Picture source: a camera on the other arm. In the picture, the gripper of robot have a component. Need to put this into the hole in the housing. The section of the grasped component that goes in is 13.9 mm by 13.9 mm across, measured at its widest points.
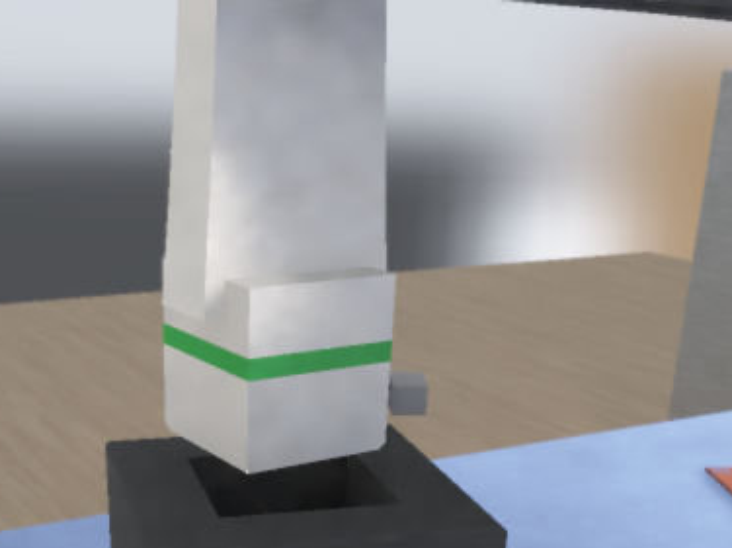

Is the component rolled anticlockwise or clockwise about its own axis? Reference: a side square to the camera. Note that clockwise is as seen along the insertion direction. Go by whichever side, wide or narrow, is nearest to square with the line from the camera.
Anticlockwise
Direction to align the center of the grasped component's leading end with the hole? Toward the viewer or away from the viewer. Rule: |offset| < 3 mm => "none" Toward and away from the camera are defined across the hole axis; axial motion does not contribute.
none
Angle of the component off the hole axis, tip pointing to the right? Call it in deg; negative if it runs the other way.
-1
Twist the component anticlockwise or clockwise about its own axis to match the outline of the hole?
Clockwise
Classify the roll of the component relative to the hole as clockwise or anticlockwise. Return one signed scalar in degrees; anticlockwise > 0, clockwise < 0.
+19
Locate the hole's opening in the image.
(288, 479)
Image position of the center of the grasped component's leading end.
(273, 439)
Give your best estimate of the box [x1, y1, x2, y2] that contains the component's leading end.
[170, 410, 378, 473]
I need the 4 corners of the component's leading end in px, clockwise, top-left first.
(170, 430), (294, 410), (378, 449), (248, 473)
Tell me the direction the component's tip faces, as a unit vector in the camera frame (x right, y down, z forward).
[-0.03, 0.91, 0.42]
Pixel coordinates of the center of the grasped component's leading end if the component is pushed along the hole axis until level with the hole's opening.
(272, 472)
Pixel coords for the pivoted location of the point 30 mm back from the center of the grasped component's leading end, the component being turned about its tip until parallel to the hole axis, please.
(276, 67)
